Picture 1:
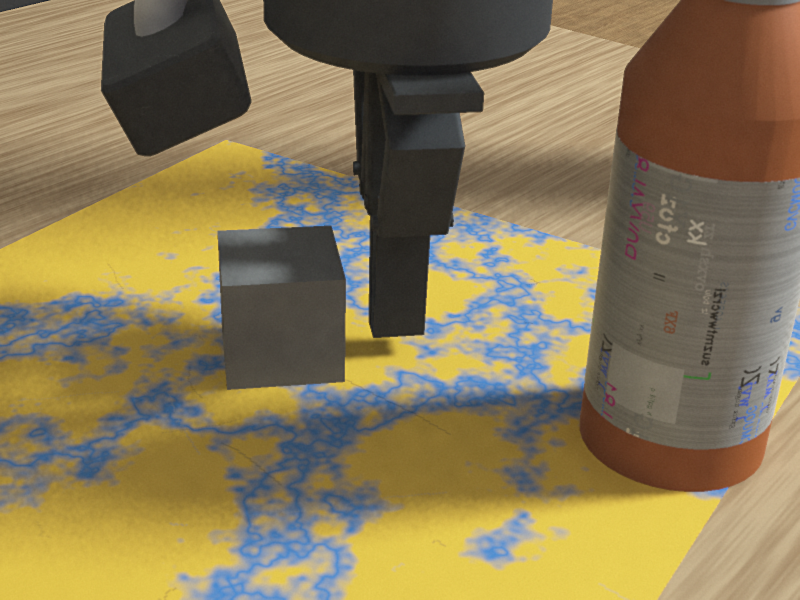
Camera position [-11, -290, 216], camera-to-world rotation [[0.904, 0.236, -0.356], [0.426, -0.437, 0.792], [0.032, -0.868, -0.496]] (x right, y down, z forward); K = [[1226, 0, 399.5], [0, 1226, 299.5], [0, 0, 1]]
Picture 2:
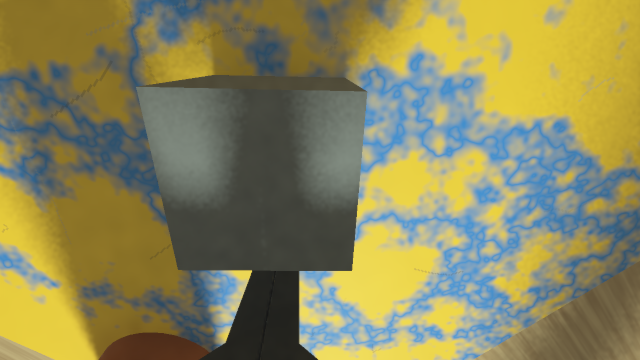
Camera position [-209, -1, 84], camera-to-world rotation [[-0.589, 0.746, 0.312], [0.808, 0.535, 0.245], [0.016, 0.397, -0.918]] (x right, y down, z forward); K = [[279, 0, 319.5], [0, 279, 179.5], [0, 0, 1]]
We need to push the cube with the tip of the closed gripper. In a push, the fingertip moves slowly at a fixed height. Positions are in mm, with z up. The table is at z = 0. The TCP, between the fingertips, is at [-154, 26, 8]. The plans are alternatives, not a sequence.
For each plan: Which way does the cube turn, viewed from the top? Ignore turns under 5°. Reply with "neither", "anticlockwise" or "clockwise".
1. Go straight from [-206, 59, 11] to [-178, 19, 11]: clockwise
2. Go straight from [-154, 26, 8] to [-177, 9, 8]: neither
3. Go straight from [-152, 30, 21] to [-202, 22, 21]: anticlockwise
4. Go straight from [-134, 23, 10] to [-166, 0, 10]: clockwise
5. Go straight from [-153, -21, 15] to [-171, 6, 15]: anticlockwise
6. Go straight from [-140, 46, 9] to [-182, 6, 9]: neither
